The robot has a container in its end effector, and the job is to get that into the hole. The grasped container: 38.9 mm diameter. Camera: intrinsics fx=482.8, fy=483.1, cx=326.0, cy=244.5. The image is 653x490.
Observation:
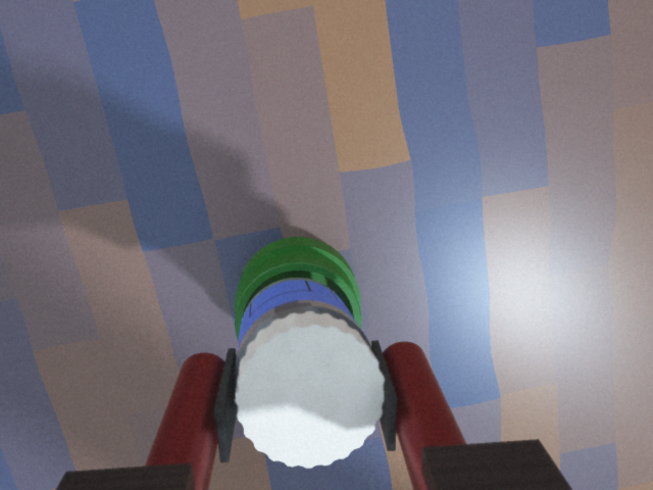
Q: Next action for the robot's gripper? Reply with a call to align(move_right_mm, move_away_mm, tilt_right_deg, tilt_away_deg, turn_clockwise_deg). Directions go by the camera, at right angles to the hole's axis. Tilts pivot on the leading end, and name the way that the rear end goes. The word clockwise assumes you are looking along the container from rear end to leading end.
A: align(1.1, 0.2, -4, 7, 0)
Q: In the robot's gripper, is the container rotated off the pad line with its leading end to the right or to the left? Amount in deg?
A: 4° left
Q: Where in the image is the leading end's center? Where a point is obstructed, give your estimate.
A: (295, 329)
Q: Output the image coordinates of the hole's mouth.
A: (298, 323)
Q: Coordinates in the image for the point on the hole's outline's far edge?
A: (299, 373)
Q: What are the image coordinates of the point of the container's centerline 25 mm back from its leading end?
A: (301, 354)
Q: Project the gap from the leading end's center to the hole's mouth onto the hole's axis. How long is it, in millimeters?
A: 6 mm
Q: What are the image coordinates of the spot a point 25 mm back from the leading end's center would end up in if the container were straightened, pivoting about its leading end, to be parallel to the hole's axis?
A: (295, 364)
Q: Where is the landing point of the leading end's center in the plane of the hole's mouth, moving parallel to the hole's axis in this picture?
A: (295, 323)
